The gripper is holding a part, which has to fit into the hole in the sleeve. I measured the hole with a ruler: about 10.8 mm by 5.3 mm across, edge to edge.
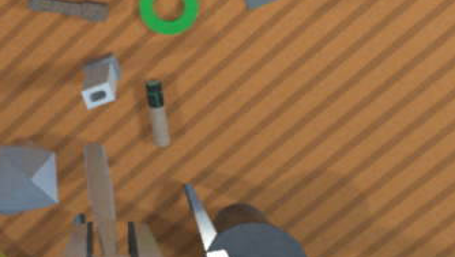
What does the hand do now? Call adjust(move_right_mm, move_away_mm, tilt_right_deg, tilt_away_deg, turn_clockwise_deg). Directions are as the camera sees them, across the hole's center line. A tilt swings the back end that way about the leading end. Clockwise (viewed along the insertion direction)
adjust(-2.4, -3.9, -8, 6, -22)
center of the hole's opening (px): (97, 96)
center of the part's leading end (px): (93, 145)
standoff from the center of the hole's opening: 46.5 mm
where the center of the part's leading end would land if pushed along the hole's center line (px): (100, 103)
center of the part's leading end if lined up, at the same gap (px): (89, 136)
